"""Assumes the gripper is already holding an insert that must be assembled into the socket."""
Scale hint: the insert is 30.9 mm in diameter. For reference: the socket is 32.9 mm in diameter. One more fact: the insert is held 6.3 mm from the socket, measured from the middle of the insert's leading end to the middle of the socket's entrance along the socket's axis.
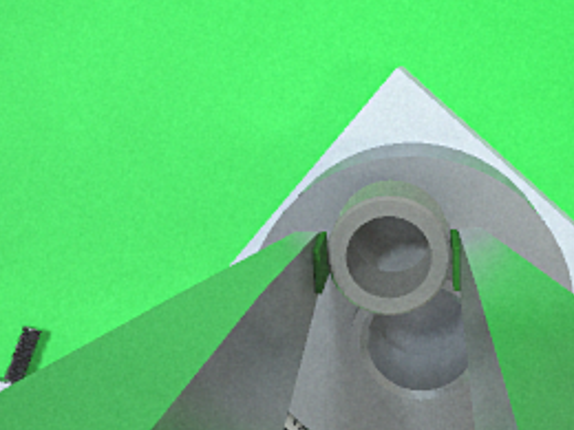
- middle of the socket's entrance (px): [421, 343]
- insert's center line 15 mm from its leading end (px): [389, 250]
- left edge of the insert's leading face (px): [336, 230]
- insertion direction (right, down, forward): [0.00, -0.26, 0.97]
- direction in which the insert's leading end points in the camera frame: [-0.02, -0.27, 0.96]
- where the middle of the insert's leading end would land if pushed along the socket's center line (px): [393, 229]
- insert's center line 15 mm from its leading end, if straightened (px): [389, 250]
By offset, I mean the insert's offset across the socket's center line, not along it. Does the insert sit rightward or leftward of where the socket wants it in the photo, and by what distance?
Leftward, 11.1 mm
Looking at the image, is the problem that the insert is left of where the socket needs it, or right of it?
It's left of it.
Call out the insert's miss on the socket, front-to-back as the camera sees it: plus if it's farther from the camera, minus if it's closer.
-34.3 mm
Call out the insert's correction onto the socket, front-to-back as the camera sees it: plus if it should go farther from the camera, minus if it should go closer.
+34.3 mm
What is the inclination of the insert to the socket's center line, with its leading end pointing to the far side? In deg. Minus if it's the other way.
-1
